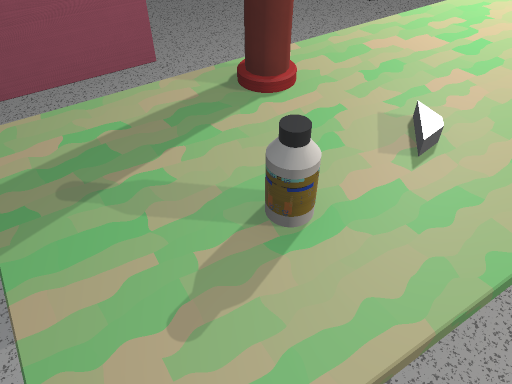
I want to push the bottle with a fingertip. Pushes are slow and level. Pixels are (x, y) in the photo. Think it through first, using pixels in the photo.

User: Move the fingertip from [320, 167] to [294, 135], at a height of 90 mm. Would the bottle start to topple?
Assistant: Center of mass: [291, 176]
The push is 90 mm up, and the edge of the base is 25 mm past the center of mass.
Tipping takes table friction over about 0.3, and most tables have more.
Answer: Yes
